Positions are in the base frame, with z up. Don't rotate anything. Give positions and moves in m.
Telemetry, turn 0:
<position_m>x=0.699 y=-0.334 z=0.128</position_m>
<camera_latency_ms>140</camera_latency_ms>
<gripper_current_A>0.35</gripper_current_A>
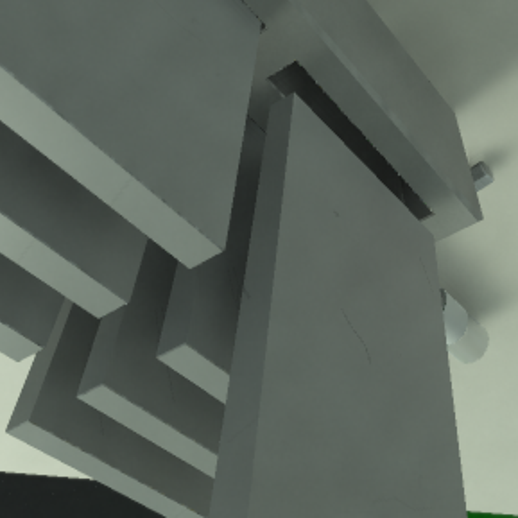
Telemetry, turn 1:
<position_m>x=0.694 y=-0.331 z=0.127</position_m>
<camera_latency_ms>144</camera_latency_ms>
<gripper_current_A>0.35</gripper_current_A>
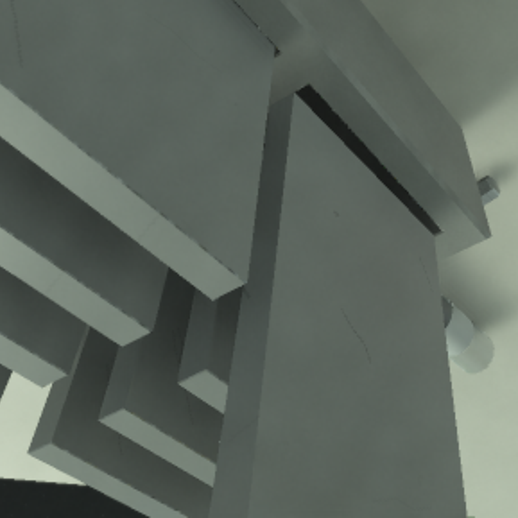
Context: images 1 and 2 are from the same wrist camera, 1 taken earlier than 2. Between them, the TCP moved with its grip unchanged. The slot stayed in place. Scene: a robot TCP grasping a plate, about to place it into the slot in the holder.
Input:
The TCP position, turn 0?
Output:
x=0.699 y=-0.334 z=0.128
